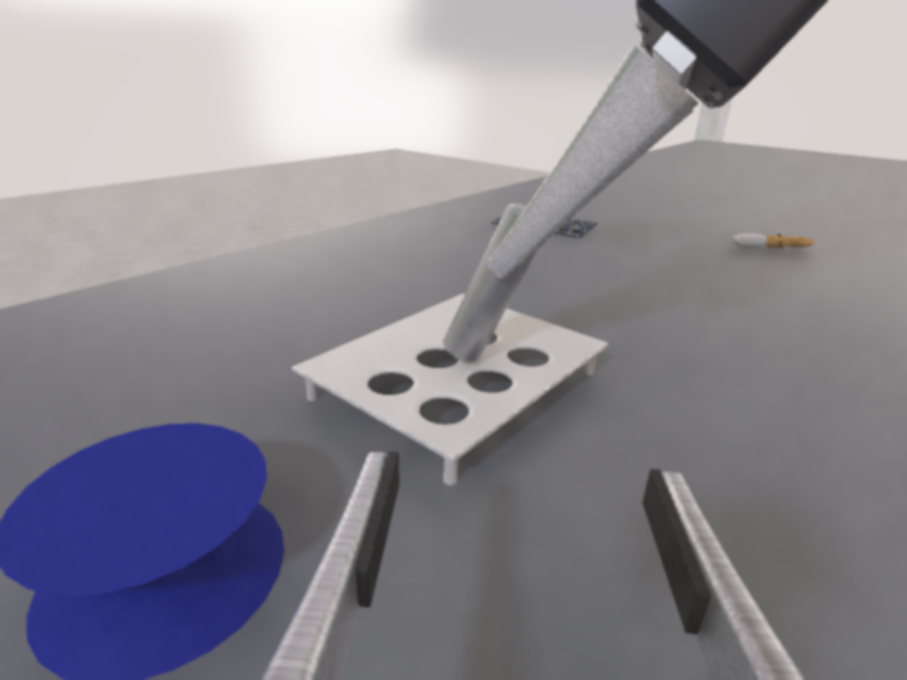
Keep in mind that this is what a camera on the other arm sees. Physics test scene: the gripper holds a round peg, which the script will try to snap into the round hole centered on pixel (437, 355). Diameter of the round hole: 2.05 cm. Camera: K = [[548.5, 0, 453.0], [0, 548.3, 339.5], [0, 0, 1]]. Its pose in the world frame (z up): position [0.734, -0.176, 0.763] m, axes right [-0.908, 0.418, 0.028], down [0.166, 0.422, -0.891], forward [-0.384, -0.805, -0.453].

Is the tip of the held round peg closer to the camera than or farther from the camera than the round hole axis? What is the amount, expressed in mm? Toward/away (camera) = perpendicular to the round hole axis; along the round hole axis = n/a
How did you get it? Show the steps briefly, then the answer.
Lower end at [459, 352], round hole at [437, 355]
Gap along the axis ≈ 4.4 mm
Pushed straight in, it lands at [459, 360]
Its miss has a component of 4.0 px closer to the camera
Scale that way ≈ 1.02 px/mm
Offset = 4.0 / 1.02 = 3.9 mm
Answer: closer, 3.9 mm

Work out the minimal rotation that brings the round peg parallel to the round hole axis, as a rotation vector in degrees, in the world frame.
[10, 20, 0]

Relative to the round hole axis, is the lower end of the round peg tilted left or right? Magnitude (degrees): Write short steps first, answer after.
Lower end at [459, 352]
30 mm back along its center line: [487, 297]
If it were straight, that would be at [462, 292]
The difference has a component of 25.5 px right
At about 2.27 px/mm, that's 25.5 / 2.27 = 11.2 mm
Its top leans asin(11.2 / 30) = 22° that way, so its lower end points left
Answer: left, 22°

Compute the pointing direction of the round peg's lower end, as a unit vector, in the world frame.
[0.33, -0.17, -0.93]

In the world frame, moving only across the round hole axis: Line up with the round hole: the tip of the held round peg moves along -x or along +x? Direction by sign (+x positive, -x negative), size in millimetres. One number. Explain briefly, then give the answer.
Move right ≈ -10.3 mm, along [-0.91, 0.42, 0.00]
Move farther from the camera ≈ 3.9 mm, along [-0.42, -0.91, 0.00]
x: -10.3 × -0.91 + 3.9 × -0.42 = 7.7 mm
Answer: 7.7

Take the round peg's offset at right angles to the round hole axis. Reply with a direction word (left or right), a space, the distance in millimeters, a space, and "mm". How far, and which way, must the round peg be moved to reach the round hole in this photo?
left 10.3 mm

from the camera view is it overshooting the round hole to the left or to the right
to the right

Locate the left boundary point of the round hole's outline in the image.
[416, 355]

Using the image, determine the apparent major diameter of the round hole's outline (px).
43 px

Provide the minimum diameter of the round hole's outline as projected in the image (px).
21 px

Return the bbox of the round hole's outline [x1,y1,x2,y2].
[416, 345, 459, 366]

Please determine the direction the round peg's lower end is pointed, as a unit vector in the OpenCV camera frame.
[-0.40, 0.81, 0.43]

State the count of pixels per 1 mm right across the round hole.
2.1

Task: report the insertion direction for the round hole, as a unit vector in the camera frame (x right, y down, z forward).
[-0.03, 0.89, 0.45]

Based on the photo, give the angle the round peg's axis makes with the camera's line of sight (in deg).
64°

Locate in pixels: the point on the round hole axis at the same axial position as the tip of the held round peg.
[437, 347]
